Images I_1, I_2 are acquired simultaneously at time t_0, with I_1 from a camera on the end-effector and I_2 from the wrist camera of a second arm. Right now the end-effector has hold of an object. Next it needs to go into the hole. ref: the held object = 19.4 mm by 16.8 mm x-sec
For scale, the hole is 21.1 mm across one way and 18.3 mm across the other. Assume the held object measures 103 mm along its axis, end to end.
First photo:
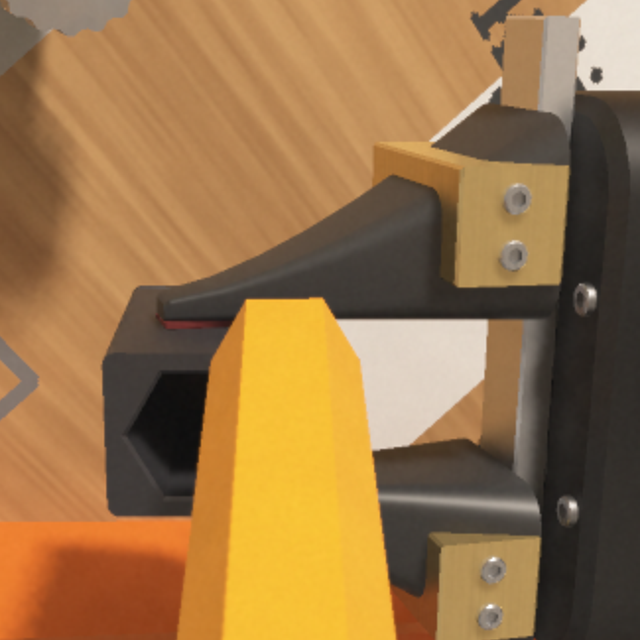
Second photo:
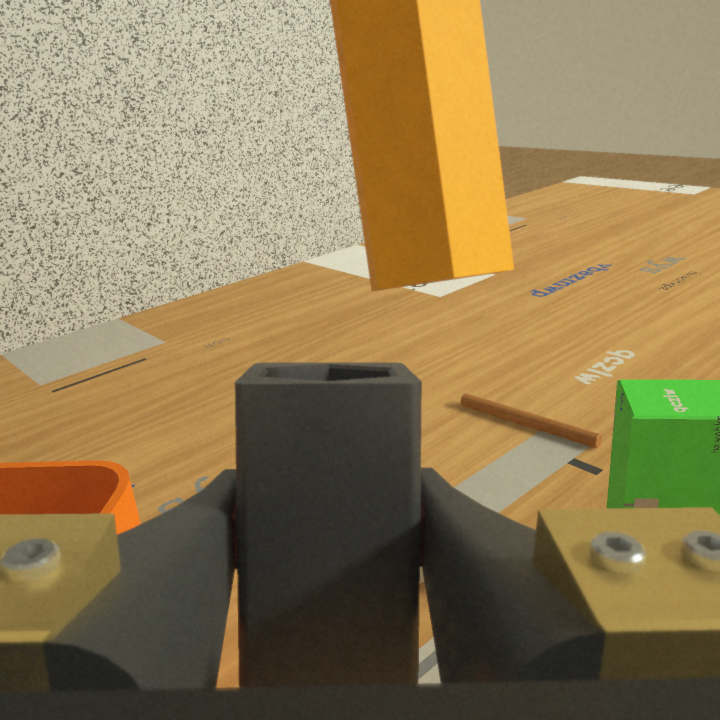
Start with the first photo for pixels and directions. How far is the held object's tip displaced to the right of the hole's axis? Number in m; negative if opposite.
+0.0120
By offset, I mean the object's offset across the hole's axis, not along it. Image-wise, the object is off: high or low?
High
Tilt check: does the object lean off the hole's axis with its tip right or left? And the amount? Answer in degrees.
right, 1 degree
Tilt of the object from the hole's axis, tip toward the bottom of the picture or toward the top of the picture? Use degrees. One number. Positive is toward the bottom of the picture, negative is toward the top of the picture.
-8
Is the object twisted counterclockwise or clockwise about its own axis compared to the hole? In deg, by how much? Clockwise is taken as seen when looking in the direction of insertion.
counterclockwise, 1 degree
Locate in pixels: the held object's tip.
(285, 360)
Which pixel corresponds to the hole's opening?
(200, 437)
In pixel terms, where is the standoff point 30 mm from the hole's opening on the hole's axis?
(191, 506)
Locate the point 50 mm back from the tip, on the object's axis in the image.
(286, 548)
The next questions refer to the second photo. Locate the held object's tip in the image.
(439, 280)
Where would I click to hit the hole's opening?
(328, 371)
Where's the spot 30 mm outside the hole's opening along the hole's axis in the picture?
(328, 160)
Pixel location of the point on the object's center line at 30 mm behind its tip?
(406, 41)
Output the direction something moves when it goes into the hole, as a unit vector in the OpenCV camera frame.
[0.00, 1.00, 0.09]
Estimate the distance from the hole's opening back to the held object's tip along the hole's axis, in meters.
0.0130 m
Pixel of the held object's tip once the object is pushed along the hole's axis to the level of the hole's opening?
(438, 381)
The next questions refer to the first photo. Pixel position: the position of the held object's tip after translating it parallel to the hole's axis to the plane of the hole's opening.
(283, 339)
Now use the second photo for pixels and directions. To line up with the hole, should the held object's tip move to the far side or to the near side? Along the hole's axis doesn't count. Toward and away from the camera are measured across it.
far side
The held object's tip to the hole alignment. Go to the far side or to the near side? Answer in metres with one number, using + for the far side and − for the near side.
+0.0106
